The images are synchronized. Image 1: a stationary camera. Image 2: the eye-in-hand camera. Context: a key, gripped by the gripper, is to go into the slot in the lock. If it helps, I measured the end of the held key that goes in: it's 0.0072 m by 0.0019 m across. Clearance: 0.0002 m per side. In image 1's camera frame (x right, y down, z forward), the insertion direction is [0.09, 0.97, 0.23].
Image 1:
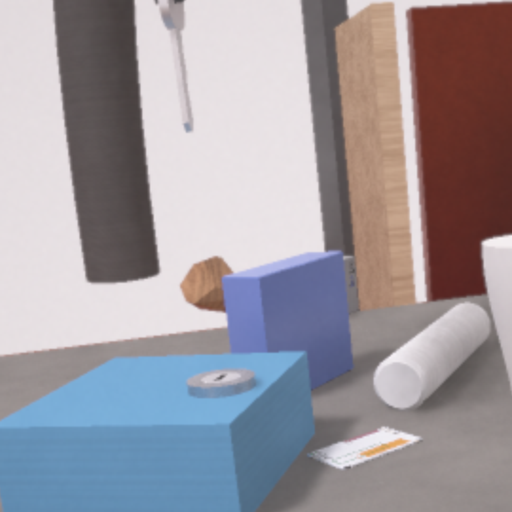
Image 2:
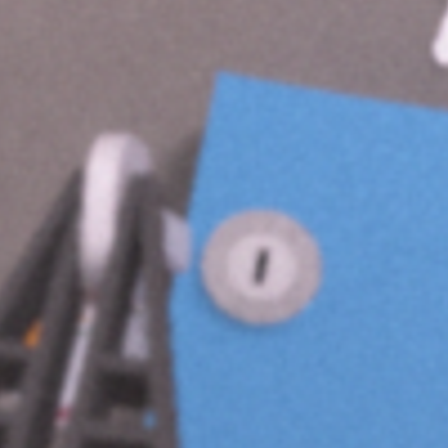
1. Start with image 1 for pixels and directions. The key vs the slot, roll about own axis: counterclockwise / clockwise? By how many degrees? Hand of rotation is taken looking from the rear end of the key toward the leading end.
Hard to tell from this view: somewhere between 10° clockwise and 20° counterclockwise. A closer look or another angle would help.
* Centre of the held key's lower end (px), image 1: (189, 132)
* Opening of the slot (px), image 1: (220, 377)
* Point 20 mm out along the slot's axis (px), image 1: (213, 320)
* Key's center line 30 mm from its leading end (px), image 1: (175, 33)
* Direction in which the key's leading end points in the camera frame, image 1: [0.10, 0.96, 0.25]
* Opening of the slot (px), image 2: (261, 266)
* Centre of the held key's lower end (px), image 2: (184, 250)
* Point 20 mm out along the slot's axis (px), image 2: (246, 263)
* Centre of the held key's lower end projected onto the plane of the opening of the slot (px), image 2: (261, 266)
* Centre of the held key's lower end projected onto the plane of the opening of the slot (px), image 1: (220, 377)
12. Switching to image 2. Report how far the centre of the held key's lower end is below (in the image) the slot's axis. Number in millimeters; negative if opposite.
0
